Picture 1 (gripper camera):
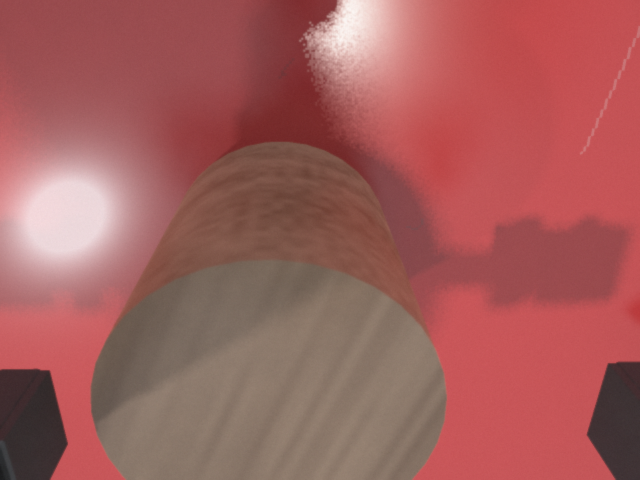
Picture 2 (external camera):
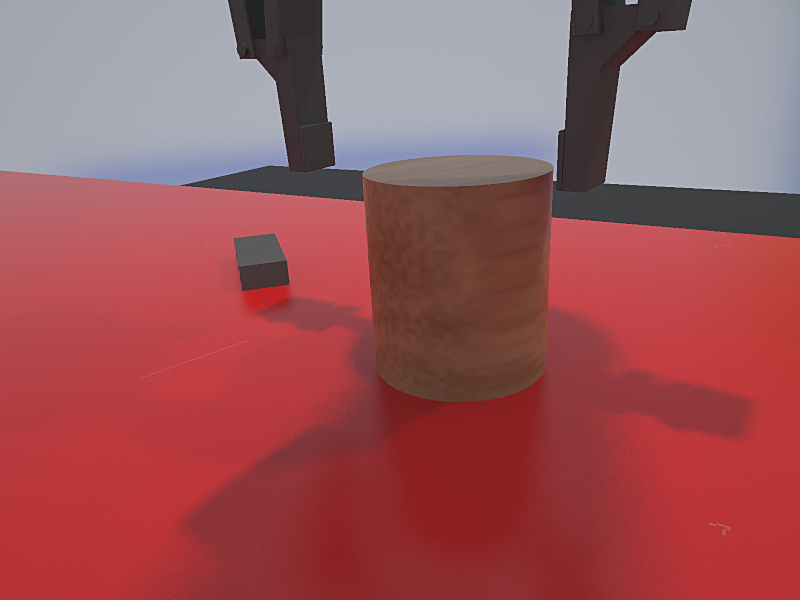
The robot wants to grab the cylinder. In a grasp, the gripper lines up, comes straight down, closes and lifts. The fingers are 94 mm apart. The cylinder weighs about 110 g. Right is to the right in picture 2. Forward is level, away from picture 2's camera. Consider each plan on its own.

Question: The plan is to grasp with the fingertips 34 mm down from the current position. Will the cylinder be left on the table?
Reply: No

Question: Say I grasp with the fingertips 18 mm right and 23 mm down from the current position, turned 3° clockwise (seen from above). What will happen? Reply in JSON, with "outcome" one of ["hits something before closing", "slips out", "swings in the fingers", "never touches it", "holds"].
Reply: {"outcome": "holds"}

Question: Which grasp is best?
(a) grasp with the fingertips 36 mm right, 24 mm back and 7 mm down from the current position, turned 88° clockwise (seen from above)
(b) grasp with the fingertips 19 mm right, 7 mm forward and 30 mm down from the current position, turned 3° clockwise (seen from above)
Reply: (b)

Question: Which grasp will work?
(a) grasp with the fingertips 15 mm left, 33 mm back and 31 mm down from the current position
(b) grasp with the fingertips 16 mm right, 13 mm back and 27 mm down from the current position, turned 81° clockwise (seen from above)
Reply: (b)

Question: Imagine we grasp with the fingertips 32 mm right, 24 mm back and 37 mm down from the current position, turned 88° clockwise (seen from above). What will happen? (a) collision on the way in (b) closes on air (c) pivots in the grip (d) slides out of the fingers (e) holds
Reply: d

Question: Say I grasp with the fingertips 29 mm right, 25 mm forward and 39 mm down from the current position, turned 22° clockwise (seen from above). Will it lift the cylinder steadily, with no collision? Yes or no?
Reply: No

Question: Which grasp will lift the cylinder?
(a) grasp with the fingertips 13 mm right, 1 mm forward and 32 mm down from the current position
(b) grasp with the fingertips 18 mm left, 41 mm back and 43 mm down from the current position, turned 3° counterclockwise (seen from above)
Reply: (a)

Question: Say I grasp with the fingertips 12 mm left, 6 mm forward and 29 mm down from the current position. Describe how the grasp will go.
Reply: A finger hits the cylinder on the way in.
